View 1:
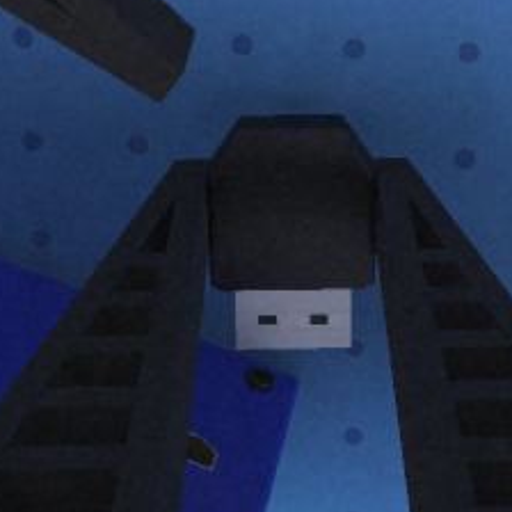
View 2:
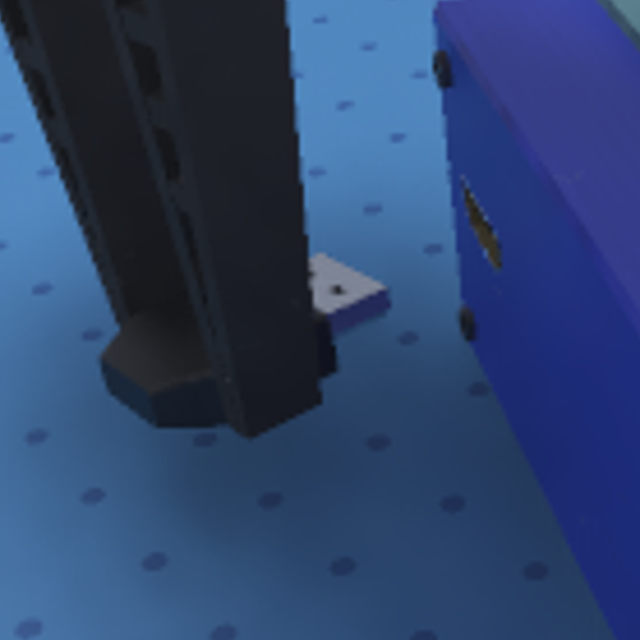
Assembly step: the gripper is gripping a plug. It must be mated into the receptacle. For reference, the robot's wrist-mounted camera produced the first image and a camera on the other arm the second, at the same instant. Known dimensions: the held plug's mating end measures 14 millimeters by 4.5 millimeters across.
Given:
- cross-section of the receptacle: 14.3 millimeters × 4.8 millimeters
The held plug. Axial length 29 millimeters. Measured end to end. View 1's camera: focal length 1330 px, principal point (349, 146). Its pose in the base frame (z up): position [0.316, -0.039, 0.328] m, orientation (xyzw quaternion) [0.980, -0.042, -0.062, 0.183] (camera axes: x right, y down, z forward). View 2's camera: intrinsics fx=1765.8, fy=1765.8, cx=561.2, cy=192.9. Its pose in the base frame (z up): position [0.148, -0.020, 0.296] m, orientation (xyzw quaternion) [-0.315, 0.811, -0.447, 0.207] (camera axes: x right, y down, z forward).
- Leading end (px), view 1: (293, 340)
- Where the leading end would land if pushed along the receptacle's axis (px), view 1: (259, 418)
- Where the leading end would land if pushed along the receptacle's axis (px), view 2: (463, 262)
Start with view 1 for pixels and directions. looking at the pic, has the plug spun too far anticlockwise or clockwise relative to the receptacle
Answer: anticlockwise
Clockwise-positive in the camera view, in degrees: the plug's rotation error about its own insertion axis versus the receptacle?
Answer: -9°
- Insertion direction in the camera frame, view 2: [0.95, -0.20, 0.24]
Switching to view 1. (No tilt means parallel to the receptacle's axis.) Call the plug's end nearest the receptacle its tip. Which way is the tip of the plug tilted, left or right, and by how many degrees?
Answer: Right, 21 degrees
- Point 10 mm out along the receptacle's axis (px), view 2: (392, 248)
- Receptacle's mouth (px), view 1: (159, 435)
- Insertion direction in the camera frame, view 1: [-0.37, 0.85, 0.38]
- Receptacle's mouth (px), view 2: (482, 229)
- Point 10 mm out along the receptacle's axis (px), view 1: (185, 369)
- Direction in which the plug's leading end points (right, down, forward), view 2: [0.77, -0.35, 0.53]
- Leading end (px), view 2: (358, 286)
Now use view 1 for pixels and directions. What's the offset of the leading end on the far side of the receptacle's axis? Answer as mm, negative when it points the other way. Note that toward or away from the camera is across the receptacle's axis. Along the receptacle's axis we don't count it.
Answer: 11.3
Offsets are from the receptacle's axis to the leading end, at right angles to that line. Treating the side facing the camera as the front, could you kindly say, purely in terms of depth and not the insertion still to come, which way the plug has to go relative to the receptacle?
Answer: Toward the front
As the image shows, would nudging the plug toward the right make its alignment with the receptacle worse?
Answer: Yes
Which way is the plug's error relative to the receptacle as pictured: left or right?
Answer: Right
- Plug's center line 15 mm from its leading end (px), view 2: (244, 338)
